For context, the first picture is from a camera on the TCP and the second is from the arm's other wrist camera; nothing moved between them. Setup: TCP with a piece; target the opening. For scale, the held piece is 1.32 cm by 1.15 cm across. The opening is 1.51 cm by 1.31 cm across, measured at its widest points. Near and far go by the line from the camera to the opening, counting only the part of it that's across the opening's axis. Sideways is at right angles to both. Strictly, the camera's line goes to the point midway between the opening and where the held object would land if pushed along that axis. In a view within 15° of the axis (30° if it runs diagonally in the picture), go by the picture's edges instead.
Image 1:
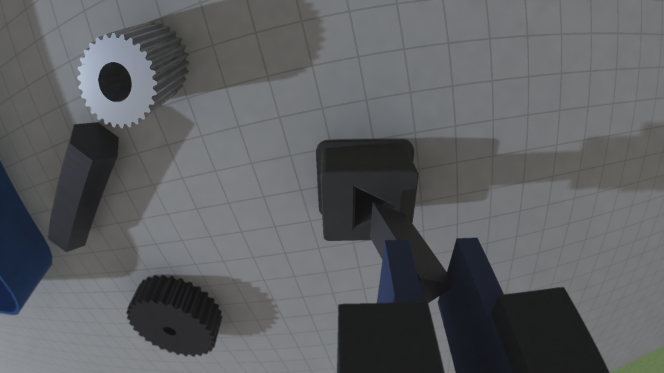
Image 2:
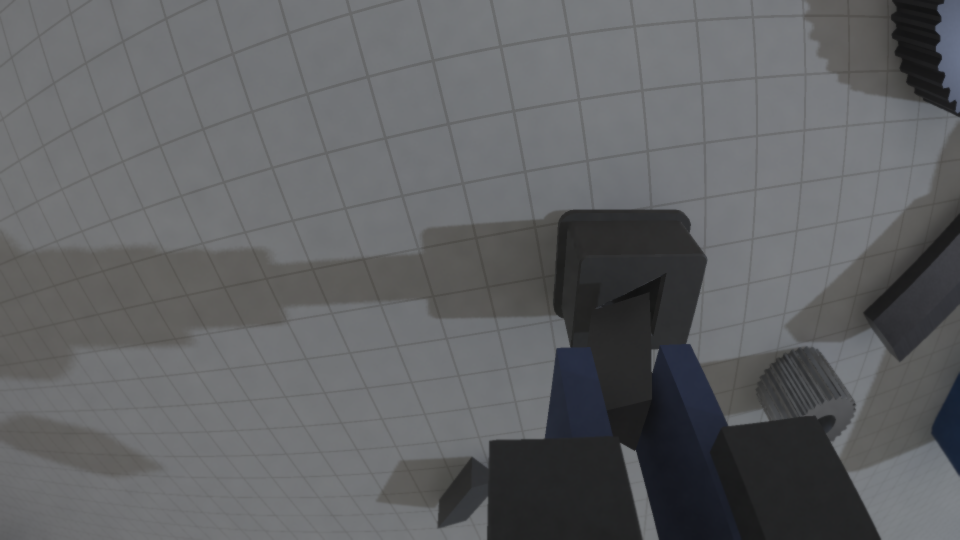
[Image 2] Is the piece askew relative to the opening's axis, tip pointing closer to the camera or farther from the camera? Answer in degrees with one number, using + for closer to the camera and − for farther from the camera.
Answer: -7
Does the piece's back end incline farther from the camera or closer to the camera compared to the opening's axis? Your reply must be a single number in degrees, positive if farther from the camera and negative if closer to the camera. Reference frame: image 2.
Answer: -7
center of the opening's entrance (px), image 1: (369, 208)
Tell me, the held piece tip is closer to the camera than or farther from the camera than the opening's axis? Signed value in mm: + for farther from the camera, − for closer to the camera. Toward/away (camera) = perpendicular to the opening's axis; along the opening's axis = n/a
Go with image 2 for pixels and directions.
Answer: -2
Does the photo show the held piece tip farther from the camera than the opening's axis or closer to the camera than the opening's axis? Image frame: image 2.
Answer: closer
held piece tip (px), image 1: (382, 218)
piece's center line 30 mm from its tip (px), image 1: (426, 288)
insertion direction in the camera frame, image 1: [0.00, -0.52, 0.85]
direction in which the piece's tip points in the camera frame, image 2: [0.25, -0.50, 0.83]
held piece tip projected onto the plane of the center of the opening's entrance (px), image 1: (381, 210)
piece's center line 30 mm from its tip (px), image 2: (621, 417)
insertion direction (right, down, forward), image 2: [0.00, -0.52, 0.85]
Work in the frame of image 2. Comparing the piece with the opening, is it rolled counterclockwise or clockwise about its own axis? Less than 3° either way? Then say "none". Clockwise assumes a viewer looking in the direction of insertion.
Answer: none
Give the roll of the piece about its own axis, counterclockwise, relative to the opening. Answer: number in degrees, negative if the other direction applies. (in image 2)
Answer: -1
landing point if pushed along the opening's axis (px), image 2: (622, 304)
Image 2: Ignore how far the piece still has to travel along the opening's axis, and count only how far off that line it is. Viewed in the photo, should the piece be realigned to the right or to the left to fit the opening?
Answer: Right
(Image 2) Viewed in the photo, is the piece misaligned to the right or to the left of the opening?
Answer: Left
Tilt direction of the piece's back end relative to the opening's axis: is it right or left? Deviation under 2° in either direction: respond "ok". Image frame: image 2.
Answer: left
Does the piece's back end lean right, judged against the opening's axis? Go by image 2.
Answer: no
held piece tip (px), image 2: (626, 315)
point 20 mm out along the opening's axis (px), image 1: (375, 251)
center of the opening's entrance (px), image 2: (638, 306)
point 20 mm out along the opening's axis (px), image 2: (663, 366)
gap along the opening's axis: 4 mm
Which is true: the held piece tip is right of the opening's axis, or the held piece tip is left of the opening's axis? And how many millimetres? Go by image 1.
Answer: right, 4 mm
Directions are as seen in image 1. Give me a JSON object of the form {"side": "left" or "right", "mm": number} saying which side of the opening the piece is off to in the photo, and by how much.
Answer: {"side": "right", "mm": 4}
